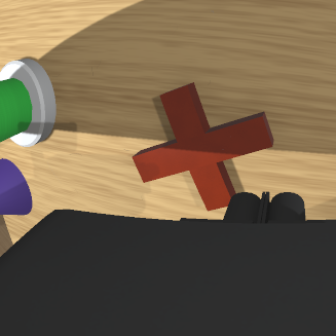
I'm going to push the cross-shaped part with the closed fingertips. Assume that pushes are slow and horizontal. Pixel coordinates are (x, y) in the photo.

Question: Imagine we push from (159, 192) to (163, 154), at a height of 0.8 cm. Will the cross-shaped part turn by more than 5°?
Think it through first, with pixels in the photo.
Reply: In the photo, it goes mostly up.
The center of mass is at (199, 149).
The push's line passes left of the center of mass.
Pushing up, left of the center of mass, turns it clockwise.
Answer: Yes
